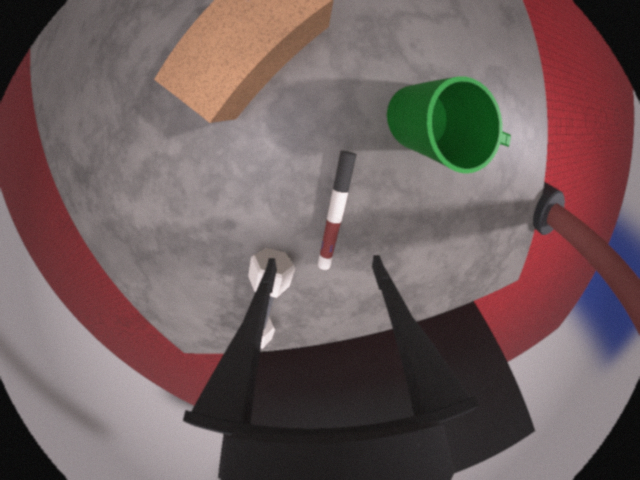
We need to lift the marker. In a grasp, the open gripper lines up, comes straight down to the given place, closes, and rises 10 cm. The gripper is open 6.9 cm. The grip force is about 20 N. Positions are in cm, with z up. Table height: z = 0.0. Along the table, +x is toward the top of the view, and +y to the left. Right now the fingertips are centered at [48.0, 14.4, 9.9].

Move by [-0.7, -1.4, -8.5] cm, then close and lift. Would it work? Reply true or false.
false

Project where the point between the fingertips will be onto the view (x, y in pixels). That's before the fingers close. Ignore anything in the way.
[334, 216]

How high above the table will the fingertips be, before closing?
1.4 cm
